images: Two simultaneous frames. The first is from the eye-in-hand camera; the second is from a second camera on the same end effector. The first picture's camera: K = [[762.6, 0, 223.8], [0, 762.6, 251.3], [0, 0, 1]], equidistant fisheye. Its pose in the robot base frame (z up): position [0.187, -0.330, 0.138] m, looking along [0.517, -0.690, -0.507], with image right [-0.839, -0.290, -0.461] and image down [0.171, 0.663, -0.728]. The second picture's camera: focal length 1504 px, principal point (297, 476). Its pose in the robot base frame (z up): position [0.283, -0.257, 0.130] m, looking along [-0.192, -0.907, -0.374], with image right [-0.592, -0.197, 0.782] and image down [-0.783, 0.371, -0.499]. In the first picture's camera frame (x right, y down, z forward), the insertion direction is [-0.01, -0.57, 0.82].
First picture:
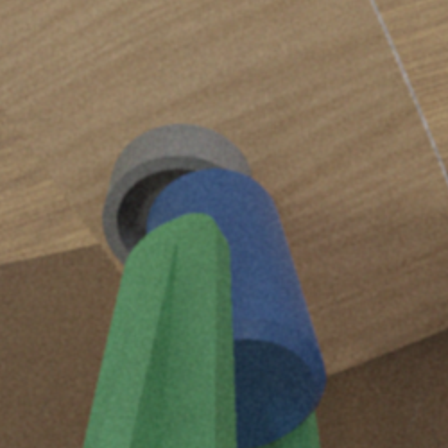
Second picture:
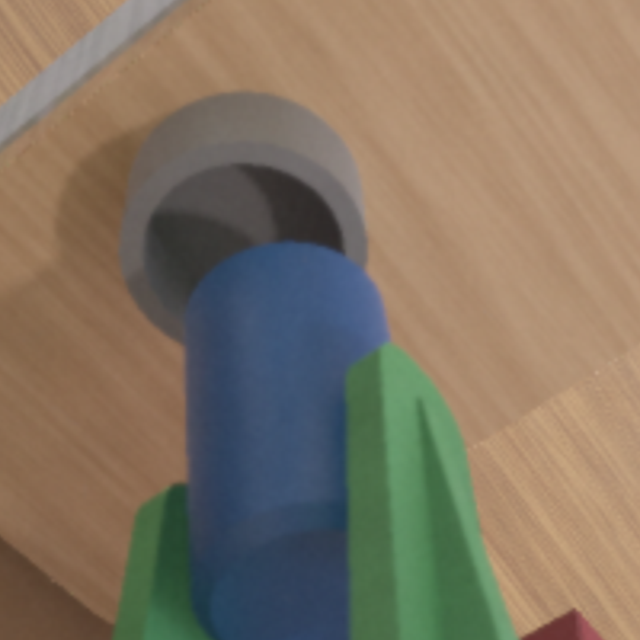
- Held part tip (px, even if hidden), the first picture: (212, 223)
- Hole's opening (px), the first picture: (179, 224)
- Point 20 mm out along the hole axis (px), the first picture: (175, 284)
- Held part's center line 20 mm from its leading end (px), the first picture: (221, 281)
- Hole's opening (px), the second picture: (243, 256)
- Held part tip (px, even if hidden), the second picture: (283, 318)
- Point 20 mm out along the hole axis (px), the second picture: (241, 342)
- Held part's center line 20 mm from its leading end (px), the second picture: (295, 420)
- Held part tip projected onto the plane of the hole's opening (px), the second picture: (283, 295)
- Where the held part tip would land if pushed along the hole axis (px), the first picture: (212, 208)
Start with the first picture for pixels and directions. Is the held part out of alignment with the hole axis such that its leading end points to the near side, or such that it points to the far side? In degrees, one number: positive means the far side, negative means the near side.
2.7
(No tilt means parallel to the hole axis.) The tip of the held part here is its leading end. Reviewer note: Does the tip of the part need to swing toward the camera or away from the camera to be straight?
The tip needs to swing 2.7° toward the camera.
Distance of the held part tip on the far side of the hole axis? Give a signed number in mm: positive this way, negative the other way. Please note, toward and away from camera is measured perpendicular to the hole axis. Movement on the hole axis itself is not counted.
-4
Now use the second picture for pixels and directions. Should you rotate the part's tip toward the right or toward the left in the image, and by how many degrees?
Toward the right, 3.4°
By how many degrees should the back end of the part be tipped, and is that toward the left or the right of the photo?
3.4°, toward the left.
